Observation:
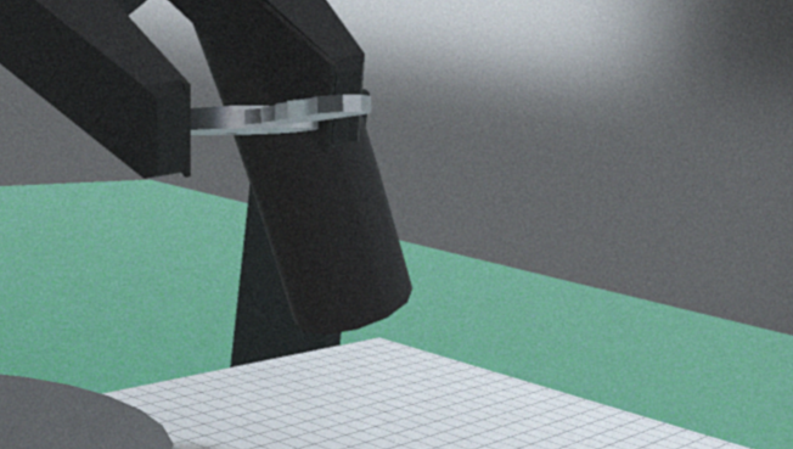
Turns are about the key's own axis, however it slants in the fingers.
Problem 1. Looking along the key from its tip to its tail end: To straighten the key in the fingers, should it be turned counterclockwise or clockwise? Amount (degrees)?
counterclockwise, 8°
